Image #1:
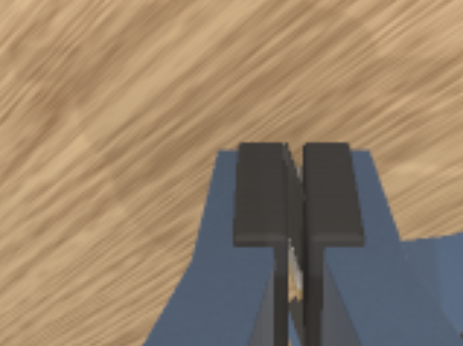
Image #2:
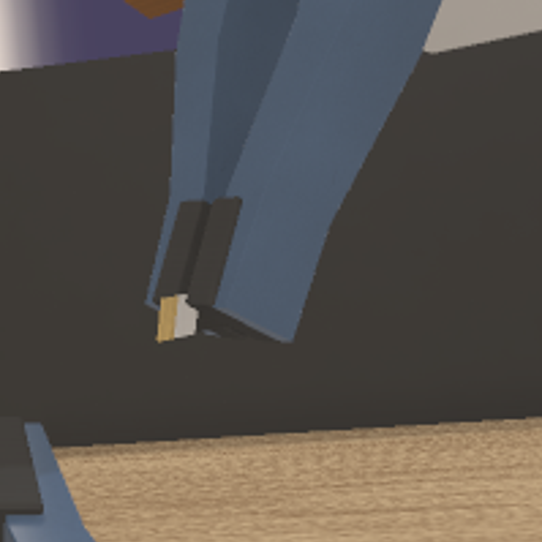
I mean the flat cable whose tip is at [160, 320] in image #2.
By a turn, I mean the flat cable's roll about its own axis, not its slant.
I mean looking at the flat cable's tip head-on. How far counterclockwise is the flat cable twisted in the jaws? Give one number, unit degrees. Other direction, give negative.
-15.4
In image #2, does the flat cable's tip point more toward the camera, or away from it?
Toward
